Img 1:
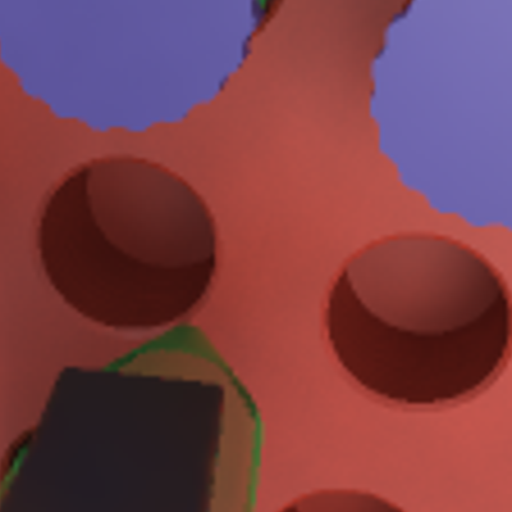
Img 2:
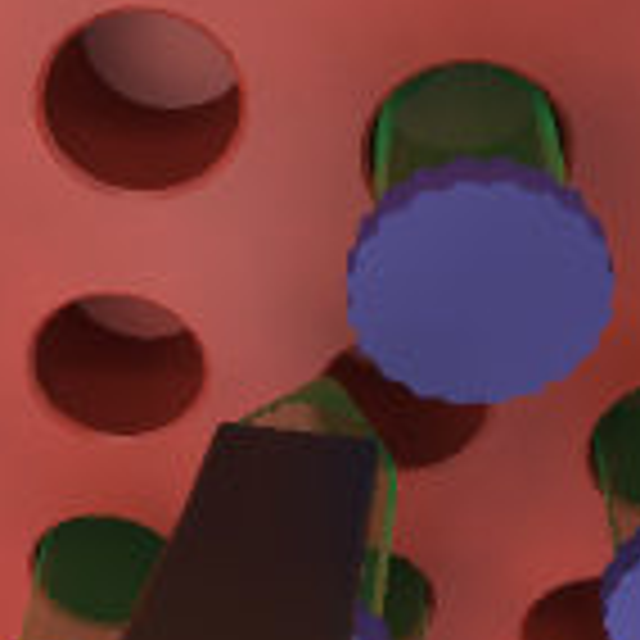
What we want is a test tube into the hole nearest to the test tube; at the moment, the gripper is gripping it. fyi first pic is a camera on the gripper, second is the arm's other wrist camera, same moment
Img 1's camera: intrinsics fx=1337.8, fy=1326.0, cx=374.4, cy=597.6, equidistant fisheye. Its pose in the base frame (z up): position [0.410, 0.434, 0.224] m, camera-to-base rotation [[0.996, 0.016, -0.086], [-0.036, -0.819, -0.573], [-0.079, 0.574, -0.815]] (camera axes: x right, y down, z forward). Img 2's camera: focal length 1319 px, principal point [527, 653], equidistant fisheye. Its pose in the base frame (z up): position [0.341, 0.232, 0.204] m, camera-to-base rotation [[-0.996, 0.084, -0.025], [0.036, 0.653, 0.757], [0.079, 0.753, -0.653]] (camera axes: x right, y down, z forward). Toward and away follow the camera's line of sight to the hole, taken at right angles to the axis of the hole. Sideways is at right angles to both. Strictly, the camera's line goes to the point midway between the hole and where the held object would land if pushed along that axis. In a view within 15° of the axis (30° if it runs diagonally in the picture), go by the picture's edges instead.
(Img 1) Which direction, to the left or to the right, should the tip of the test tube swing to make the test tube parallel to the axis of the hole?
right
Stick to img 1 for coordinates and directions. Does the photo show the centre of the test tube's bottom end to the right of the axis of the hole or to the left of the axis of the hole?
right
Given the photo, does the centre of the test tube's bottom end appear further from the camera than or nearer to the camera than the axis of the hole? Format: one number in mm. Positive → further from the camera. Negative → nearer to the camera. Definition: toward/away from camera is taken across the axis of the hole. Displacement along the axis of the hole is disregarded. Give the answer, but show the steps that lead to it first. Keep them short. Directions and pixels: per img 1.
Img 1: tip at [186, 342], hole at [124, 249]
Img 2: tip at [324, 395], hole at [402, 408]
Let g be the gap along the axis, d the offset away from img 1's camera, and s the offset to the right in img 1
s ≈ 15.6 mm
In img 1 it looks 6.1 mm out along the axis: 0.42 g + 0.9 d - 0.08 s = 6.1
In img 2 it looks -2.3 mm out along the axis: 0.62 g - 0.68 d - 0.39 s = -2.3
Solving: g = 10.0 mm, d = 3.5 mm
Final answer: 3.5
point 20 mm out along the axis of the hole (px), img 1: [89, 298]
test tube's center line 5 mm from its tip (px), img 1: [183, 359]
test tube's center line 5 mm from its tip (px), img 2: [320, 412]
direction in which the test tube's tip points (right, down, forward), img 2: [0.00, -0.67, 0.74]
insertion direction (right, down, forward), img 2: [-0.08, -0.75, 0.65]
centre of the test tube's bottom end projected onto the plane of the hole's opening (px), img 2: [327, 357]
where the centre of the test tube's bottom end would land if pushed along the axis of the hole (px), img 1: [199, 317]
